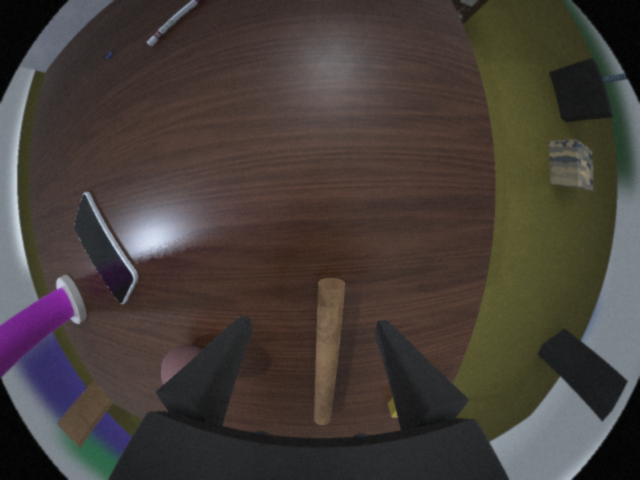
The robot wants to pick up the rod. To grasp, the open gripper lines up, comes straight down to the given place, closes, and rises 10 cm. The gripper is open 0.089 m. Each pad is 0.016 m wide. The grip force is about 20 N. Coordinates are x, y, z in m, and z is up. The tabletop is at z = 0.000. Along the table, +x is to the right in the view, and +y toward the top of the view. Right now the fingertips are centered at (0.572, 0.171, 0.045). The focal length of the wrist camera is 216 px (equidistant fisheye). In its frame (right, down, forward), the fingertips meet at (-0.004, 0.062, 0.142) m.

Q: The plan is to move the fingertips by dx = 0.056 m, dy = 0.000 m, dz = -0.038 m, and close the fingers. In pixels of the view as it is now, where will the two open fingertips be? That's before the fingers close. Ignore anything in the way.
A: (327, 301) and (422, 299)

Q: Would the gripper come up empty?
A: Yes
